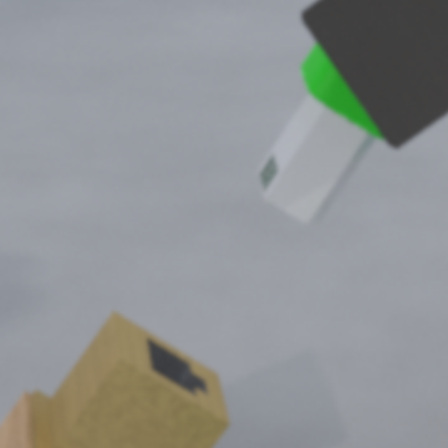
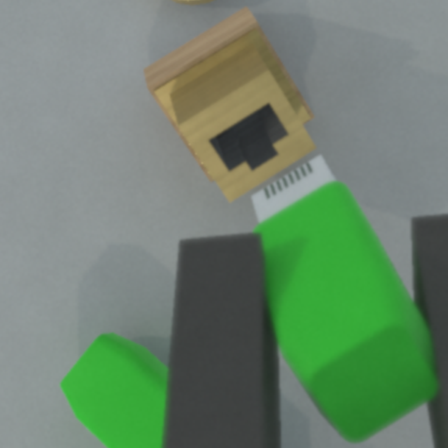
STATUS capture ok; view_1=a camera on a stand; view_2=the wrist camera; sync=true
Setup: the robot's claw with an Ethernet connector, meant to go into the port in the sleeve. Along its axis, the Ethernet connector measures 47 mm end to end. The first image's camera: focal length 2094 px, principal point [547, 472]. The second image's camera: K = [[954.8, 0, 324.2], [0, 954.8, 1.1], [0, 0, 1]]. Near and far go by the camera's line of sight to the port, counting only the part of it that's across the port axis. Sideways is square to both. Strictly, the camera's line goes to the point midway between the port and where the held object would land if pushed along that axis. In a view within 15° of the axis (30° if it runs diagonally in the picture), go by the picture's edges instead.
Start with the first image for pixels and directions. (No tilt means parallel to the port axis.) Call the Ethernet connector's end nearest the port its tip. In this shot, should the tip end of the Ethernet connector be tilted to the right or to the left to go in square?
It should be tilted to the left.
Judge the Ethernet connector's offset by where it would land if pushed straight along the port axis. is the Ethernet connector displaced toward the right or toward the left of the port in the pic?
toward the left
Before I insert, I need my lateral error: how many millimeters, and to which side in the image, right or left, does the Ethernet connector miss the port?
1.3 mm, left
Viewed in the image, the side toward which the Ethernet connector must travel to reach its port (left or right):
Right
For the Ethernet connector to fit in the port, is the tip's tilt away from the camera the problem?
Yes
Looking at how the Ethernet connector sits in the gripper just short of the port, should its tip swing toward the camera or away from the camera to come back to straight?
Its tip should swing 3° toward the camera.
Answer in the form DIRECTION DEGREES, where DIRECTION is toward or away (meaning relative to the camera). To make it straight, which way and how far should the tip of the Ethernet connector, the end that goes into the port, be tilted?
toward 3
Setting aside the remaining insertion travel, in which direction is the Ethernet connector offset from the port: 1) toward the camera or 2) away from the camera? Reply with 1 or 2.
2
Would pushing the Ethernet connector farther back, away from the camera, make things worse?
Yes
